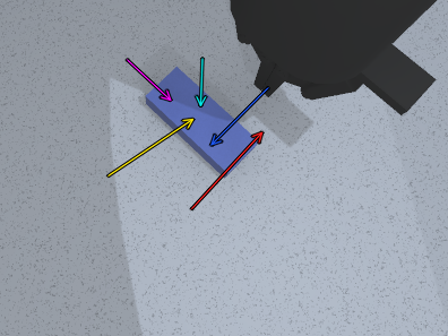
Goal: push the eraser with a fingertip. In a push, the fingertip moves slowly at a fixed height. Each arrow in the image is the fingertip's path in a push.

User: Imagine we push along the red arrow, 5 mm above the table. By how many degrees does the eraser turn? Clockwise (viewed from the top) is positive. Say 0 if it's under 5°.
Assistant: -48
